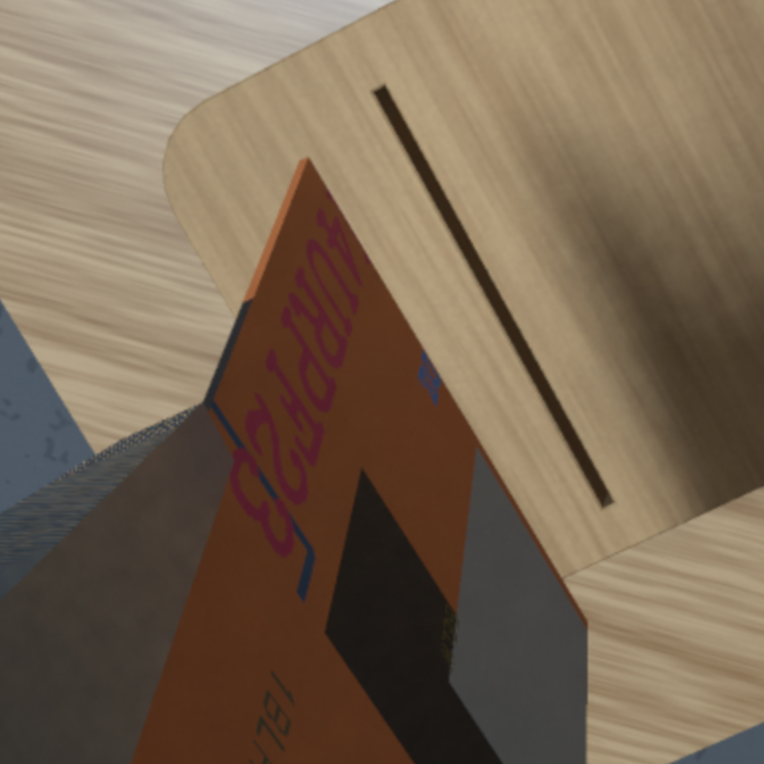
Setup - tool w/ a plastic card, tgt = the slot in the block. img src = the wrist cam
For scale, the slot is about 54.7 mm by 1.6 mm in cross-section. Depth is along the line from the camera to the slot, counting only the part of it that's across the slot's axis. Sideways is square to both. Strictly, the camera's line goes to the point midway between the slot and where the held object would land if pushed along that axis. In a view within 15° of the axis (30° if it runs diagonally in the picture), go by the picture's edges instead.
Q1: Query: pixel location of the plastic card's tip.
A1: [453, 405]

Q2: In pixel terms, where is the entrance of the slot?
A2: [496, 303]

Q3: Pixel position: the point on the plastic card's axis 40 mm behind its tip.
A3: [413, 679]

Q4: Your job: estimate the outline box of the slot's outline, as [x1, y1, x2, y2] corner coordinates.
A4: [375, 91, 611, 504]

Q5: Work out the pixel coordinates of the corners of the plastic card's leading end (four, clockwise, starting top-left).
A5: [307, 173], [317, 169], [581, 609], [573, 613]

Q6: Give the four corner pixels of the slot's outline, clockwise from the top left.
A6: [375, 97], [388, 91], [611, 498], [599, 504]

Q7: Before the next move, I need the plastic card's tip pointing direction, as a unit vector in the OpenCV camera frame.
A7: [-0.05, -0.43, 0.90]

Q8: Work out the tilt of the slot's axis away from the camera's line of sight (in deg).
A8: 18 deg

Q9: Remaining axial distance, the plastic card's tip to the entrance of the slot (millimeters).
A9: 40.8 mm

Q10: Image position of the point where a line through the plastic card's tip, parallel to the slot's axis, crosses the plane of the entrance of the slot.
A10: [518, 293]

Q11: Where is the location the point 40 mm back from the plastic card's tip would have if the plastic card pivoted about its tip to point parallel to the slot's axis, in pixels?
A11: [350, 583]

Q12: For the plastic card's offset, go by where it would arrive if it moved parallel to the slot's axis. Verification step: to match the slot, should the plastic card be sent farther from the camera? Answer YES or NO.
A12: YES

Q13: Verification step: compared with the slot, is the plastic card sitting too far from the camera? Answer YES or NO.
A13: NO

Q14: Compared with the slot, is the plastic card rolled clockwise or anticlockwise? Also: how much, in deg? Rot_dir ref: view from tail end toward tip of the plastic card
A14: Clockwise, 2 deg

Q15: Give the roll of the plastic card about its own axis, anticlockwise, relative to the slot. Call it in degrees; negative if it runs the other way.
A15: -2

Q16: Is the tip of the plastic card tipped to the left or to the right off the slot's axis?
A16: Left

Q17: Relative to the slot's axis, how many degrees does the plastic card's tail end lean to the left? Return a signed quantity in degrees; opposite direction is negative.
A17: -11

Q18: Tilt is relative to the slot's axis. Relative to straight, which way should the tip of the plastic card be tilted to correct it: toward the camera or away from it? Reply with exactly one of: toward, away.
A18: away

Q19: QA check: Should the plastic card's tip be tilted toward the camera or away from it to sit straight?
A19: The tip should be tilted 7° away from the camera.
